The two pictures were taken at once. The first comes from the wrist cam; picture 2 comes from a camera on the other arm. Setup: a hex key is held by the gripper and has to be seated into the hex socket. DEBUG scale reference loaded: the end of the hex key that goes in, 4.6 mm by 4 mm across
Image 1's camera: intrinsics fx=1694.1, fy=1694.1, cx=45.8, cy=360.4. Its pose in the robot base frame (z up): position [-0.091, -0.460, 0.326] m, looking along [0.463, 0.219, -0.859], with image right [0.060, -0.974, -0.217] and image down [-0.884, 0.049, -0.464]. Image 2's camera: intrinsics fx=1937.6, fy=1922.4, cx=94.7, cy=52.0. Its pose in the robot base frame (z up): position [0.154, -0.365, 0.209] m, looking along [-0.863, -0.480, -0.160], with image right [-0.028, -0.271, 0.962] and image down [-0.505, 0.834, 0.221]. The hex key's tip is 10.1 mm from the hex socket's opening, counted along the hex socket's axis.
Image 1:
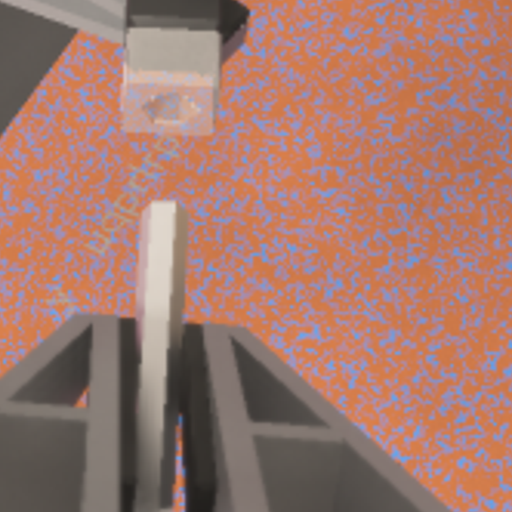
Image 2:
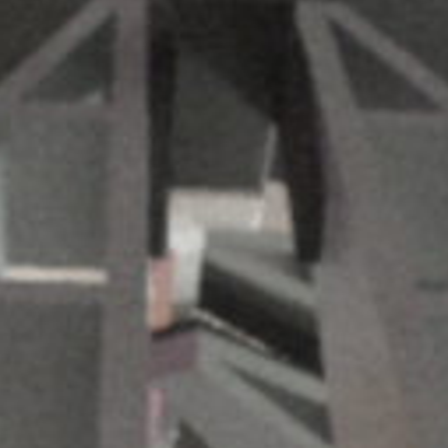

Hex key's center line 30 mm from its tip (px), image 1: (147, 503)
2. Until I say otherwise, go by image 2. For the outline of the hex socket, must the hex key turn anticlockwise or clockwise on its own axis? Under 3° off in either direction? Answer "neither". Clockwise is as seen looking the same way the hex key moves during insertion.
Clockwise
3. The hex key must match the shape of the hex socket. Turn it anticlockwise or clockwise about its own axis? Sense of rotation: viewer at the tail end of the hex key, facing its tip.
Clockwise
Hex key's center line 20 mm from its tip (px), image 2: (172, 321)
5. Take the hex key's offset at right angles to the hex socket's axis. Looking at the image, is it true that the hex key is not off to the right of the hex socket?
Yes
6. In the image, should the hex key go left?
No
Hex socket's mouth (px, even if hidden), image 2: (208, 182)
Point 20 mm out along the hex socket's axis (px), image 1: (165, 291)
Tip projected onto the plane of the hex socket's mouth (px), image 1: (167, 121)
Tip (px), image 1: (165, 210)
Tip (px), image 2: (180, 231)
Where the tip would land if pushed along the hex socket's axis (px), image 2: (185, 181)
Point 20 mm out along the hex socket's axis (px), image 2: (197, 275)
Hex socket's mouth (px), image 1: (169, 110)
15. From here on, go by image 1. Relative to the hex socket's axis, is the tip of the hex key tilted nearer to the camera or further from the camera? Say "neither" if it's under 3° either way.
neither
